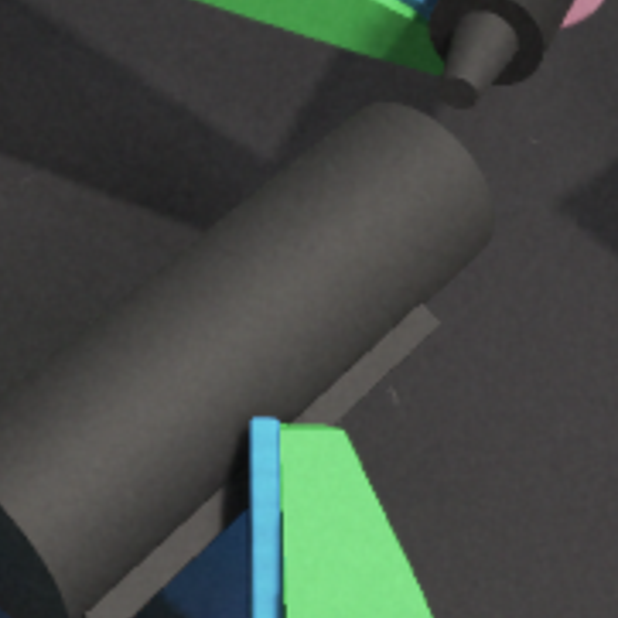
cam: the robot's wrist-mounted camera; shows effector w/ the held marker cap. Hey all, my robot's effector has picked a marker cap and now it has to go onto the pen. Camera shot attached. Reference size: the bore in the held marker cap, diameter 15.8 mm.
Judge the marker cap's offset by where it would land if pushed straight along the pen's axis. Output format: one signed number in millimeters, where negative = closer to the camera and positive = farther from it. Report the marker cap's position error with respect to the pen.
-2.5
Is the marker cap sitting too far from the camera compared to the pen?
No
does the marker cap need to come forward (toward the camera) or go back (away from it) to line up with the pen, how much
back, 2.5 mm
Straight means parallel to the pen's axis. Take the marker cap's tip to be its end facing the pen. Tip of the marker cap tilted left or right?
Right
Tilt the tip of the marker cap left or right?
Left
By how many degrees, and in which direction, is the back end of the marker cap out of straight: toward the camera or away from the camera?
5°, away from the camera
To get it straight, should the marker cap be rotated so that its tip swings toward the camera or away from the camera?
Away from the camera
